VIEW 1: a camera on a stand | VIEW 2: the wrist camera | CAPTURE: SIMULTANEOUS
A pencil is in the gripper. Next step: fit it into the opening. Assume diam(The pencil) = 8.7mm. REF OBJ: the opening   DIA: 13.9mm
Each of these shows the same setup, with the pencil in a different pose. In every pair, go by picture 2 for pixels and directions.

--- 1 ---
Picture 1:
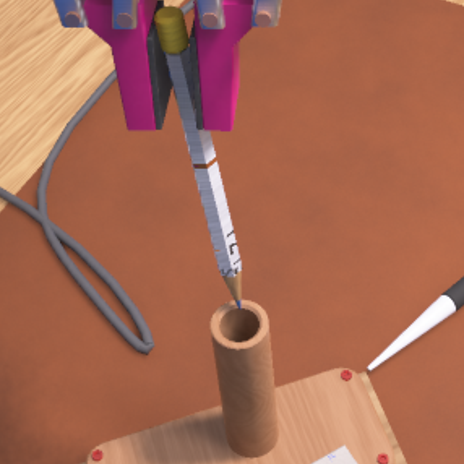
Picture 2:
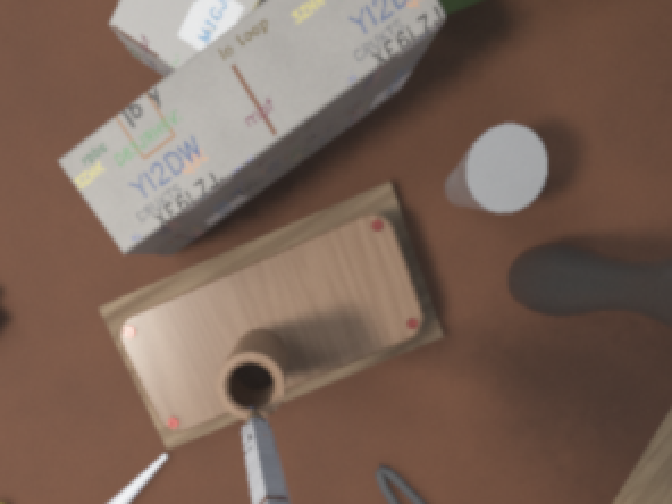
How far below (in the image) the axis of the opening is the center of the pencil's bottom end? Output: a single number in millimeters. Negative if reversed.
6.0
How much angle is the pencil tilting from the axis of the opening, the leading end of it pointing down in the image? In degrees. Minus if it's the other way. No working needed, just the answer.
-8
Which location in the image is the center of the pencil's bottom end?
[252, 407]
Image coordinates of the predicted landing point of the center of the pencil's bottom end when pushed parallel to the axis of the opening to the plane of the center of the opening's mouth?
[252, 407]

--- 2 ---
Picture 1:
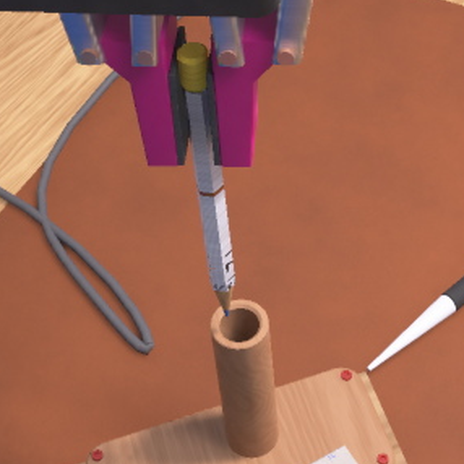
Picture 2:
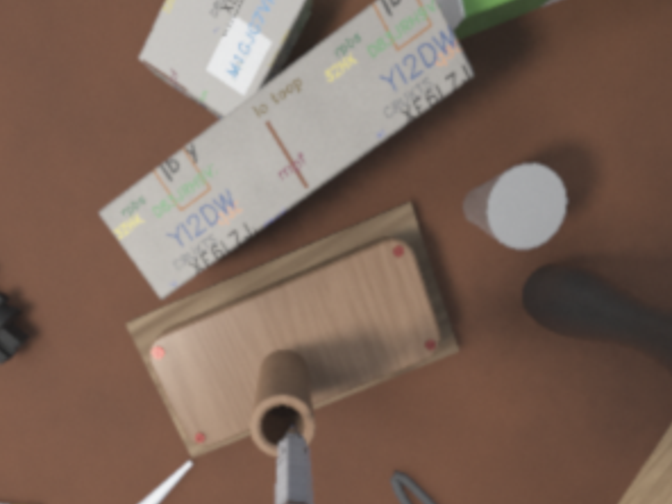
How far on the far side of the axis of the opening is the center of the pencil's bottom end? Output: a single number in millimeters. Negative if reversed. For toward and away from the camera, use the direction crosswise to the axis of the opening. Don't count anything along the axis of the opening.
-2.6
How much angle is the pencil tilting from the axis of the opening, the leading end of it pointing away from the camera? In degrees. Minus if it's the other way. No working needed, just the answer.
0
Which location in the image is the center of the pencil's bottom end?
[293, 426]
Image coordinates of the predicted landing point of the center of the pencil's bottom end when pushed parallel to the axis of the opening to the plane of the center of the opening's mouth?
[293, 418]
